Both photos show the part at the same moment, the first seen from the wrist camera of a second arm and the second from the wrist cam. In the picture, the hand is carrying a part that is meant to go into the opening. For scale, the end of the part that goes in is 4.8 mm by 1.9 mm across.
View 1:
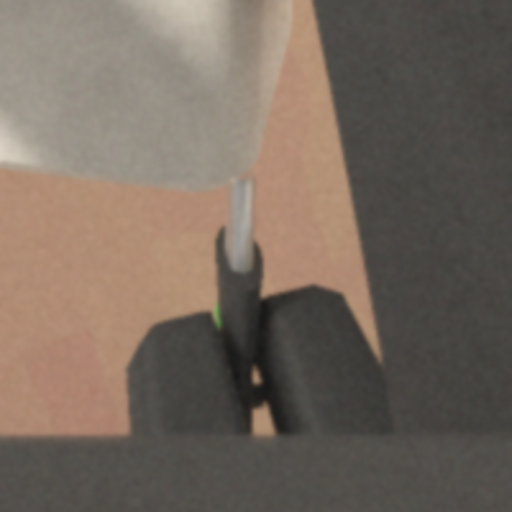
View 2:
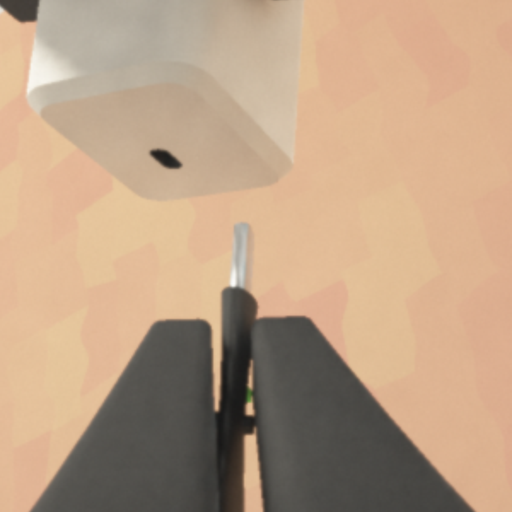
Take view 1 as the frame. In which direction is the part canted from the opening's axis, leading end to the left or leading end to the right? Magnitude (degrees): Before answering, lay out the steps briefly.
Leading end at [241, 165]
20 mm back along its center line: [236, 368]
If it were straight, that would be at [233, 368]
The difference has a component of 2.8 px to the right
At about 11.68 px/mm, that's 2.8 / 11.68 = 0.2 mm
Its rear end leans asin(0.2 / 20) = 1° that way, so its leading end points to the left
=> 1° left
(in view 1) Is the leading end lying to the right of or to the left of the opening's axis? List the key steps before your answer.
Leading end at [241, 165], opening at [123, 74]
Gap along the axis ≈ 9.0 mm
Pushed straight in, it lands at [245, 69]
Its miss has a component of 122.1 px to the right
Scale that way ≈ 12.44 px/mm
Offset = 122.1 / 12.44 = 9.8 mm
=> Right
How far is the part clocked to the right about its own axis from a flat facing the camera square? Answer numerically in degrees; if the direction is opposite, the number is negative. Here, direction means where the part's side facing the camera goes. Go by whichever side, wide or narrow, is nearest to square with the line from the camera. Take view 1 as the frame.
9
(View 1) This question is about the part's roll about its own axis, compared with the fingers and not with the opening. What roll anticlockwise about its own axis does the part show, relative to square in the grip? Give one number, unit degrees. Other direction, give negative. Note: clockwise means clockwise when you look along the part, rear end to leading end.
10
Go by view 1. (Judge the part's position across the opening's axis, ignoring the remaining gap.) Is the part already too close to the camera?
No
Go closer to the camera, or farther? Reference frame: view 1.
Closer.
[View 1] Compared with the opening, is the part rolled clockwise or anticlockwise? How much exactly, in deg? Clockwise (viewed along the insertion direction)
17° clockwise
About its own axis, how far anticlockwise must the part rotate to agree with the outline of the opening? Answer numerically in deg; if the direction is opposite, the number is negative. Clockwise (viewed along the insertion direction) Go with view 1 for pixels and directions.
17
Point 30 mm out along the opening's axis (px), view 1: [118, 385]
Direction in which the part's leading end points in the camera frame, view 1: [0.00, -0.94, -0.34]
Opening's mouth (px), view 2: [166, 159]
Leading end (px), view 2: [244, 230]
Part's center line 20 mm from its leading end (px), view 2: [233, 399]
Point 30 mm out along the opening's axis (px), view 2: [141, 405]
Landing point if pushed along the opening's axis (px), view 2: [249, 159]
